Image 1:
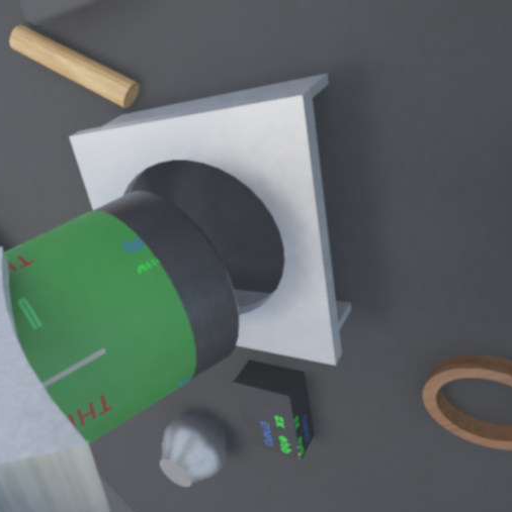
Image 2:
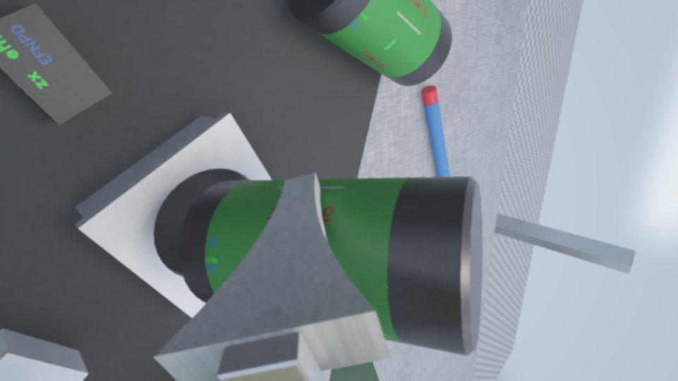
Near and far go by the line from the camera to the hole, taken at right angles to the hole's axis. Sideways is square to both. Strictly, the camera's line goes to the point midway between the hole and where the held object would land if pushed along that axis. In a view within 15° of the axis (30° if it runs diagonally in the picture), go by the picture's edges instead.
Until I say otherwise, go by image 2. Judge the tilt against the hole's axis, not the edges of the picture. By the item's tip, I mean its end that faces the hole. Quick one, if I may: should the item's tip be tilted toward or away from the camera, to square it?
Away
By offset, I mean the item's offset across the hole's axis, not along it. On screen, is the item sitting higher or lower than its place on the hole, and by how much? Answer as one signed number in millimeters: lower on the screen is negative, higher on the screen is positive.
-3.6 mm
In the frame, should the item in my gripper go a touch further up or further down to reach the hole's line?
up
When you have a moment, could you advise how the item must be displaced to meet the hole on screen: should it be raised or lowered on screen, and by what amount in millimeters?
Raised, 3.6 mm
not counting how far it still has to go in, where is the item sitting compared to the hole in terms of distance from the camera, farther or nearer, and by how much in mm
nearer, 1.6 mm
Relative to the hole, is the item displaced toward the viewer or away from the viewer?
Toward the viewer
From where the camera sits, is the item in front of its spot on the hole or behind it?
in front
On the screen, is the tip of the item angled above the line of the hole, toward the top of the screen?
No
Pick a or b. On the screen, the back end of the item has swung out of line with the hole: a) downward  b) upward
b
